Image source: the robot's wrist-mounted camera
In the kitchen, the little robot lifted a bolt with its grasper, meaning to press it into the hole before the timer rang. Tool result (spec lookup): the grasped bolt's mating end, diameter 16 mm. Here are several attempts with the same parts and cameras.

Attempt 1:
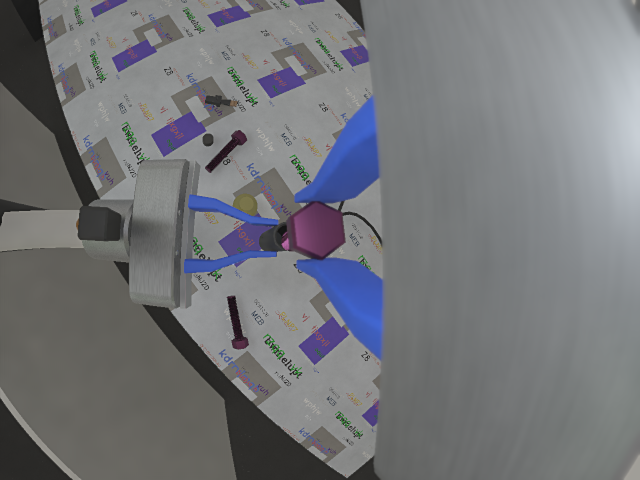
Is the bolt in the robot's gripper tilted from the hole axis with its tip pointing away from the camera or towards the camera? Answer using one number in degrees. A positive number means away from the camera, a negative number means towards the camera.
+7
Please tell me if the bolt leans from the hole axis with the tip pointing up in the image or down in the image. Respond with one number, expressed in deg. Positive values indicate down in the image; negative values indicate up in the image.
+2
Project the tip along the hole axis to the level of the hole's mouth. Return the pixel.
[289, 241]

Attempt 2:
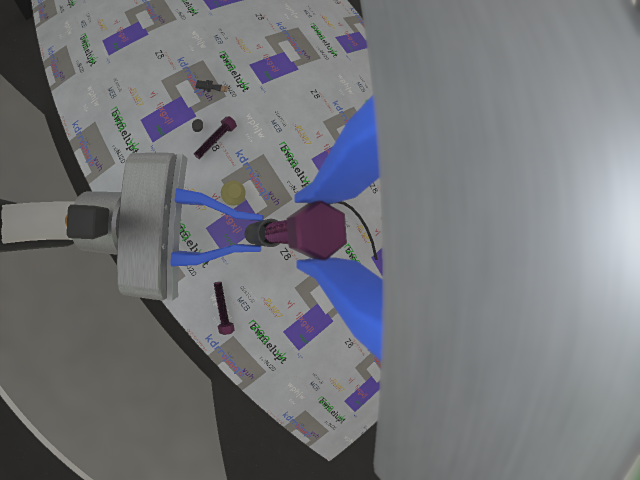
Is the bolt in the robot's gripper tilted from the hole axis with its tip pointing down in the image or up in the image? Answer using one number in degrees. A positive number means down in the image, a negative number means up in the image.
0
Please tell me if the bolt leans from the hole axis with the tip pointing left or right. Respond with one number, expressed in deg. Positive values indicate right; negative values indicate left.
0
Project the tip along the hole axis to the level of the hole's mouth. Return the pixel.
[271, 232]

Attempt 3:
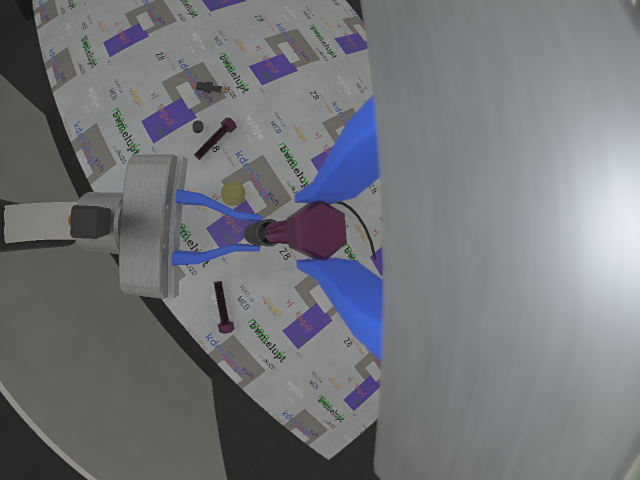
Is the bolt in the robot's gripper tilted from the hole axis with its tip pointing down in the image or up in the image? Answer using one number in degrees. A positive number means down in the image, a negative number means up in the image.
0
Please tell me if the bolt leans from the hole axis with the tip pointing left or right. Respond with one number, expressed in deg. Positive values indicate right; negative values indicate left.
0
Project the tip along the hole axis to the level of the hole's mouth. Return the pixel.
[269, 233]

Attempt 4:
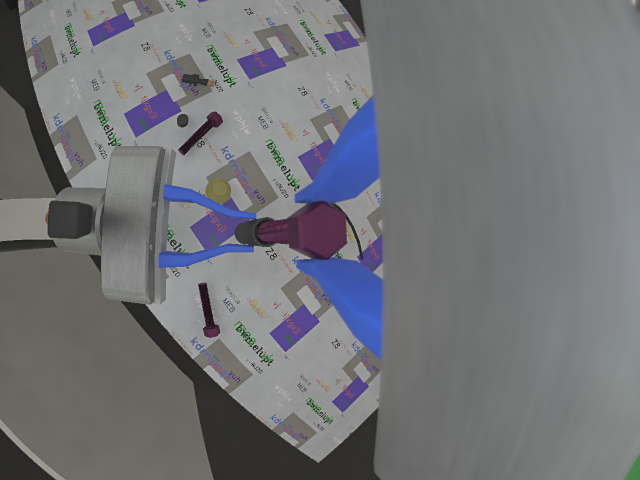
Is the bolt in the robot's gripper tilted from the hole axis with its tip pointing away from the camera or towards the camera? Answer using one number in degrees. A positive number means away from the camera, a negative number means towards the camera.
0
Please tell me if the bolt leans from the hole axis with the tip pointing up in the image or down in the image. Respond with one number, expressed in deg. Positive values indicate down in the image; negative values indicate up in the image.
0
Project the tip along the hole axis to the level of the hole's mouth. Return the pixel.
[267, 232]
